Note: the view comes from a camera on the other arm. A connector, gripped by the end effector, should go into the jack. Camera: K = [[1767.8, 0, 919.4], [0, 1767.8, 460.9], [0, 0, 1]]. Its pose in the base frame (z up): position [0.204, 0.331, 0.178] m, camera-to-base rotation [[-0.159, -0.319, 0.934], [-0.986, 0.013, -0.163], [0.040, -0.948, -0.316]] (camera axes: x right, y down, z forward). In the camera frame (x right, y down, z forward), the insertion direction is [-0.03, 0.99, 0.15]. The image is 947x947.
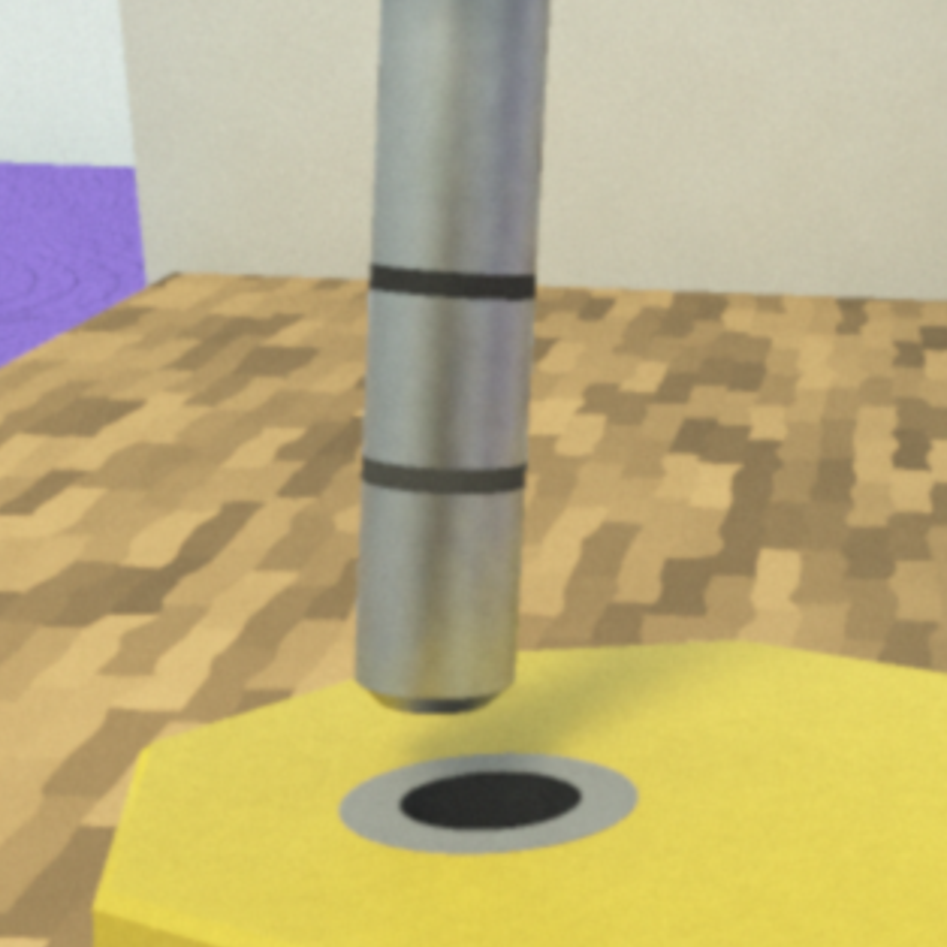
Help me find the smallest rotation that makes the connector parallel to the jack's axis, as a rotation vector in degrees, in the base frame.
[-3, -1, 0]

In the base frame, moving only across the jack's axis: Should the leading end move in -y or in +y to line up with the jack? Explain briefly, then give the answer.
Move right ≈ 2.2 mm, along [0.08, -1.00, -0.03]
Move away from the camera ≈ -3.7 mm, along [0.98, 0.09, -0.16]
y: 2.2 × -1.0 + -3.7 × 0.09 = -2.5 mm
Answer: -y

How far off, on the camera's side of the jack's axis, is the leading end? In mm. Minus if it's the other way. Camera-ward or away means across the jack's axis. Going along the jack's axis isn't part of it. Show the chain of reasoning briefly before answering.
Leading end at (434, 699), jack at (491, 800)
Gap along the axis ≈ 3.1 mm
Pushed straight in, it lands at (435, 772)
Its miss has a component of 30.3 px away from the camera
Scale that way ≈ 8.27 px/mm
Offset = 30.3 / 8.27 = 3.7 mm
Answer: -3.7

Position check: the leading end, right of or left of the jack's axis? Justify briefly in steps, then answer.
Leading end at (434, 699), jack at (491, 800)
Gap along the axis ≈ 3.1 mm
Pushed straight in, it lands at (435, 772)
Its miss has a component of 55.9 px left
Scale that way ≈ 25.82 px/mm
Offset = 55.9 / 25.82 = 2.2 mm
Answer: Left

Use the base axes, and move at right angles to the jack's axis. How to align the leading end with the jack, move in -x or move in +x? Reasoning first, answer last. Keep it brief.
Move right ≈ 2.2 mm, along [0.08, -1.00, -0.03]
Move away from the camera ≈ -3.7 mm, along [0.98, 0.09, -0.16]
x: 2.2 × 0.08 + -3.7 × 0.98 = -3.4 mm
Answer: -x

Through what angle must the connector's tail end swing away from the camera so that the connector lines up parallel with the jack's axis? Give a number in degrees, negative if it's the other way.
0

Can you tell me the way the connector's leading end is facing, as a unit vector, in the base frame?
[-0.18, 0.07, -0.98]

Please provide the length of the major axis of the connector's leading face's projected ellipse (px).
113 px

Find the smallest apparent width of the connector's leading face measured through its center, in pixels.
30 px

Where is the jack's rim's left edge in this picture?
(398, 805)

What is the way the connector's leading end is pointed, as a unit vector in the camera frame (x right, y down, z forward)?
[-0.08, 0.99, 0.13]
